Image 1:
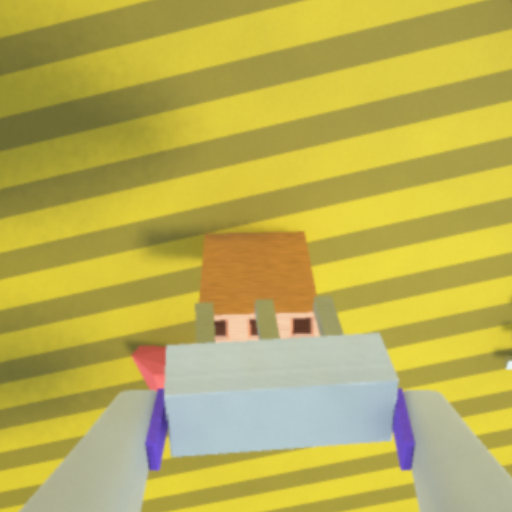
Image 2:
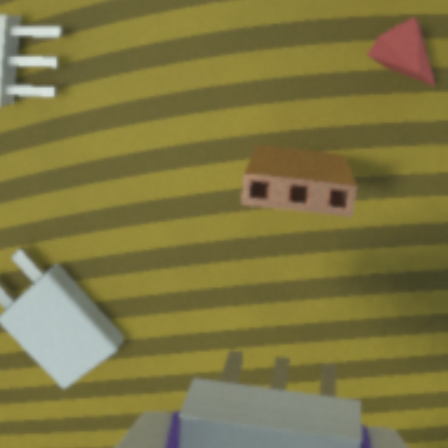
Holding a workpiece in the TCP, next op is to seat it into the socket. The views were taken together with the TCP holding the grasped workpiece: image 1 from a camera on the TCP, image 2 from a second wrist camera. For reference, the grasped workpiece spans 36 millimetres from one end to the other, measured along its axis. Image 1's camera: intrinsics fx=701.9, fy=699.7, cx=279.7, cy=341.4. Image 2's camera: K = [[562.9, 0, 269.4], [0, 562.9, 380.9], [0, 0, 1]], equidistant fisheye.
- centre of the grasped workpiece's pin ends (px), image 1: (263, 306)
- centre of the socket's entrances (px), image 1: (259, 328)
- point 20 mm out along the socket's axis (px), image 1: (261, 370)
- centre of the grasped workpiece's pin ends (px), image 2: (282, 363)
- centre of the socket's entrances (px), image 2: (298, 195)
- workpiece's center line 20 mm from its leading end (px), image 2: (274, 408)
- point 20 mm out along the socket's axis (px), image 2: (298, 213)
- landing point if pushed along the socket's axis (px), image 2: (286, 293)
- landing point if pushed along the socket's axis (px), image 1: (258, 219)
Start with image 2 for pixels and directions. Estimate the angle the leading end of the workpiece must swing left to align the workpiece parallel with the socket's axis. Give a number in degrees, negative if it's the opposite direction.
3
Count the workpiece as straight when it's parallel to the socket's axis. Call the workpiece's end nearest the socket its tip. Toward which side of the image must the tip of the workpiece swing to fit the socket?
Left
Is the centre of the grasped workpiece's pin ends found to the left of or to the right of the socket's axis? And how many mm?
left, 2.2 mm
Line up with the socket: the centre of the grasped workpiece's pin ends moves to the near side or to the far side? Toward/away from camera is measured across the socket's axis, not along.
near side
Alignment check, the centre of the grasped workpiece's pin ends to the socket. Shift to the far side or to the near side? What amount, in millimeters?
near side, 33.0 mm
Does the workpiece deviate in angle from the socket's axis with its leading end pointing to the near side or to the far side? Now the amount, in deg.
0°
